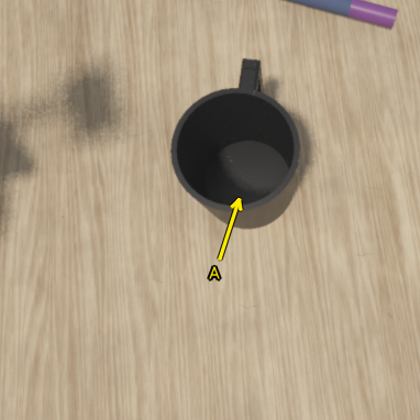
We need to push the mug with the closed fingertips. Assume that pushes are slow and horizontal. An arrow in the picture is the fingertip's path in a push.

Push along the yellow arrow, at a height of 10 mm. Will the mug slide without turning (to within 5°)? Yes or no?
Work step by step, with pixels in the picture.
The push goes from (219, 258) to (239, 199).
In the picture, it goes mostly up.
The center of mass is at (244, 162). Projected to the push's height, it's at (248, 172).
The push's line passes through the center of mass.
Pushing up, through the center of mass, slides it with almost no turn.
Answer: Yes
